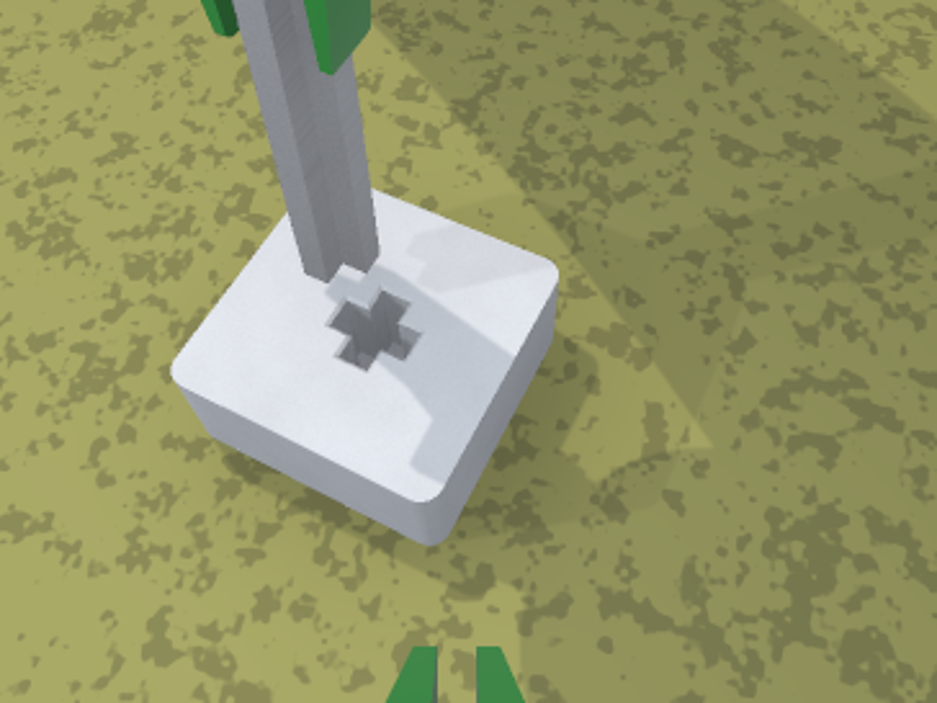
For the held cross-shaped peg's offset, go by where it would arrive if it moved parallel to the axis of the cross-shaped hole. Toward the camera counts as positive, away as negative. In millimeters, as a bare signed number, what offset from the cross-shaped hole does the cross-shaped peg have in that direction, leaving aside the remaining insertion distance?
-16

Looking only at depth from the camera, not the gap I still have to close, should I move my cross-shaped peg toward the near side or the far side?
Toward the near side.

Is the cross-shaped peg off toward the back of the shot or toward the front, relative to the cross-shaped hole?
Toward the back

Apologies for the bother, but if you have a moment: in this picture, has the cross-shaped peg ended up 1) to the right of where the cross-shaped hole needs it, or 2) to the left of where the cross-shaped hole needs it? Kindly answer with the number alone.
2

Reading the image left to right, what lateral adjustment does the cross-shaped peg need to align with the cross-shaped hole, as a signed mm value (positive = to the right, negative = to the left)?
+4 mm

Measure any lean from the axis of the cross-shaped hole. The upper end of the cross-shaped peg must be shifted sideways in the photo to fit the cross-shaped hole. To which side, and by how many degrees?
Left, 2°

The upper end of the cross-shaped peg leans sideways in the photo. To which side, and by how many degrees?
Right, 2°
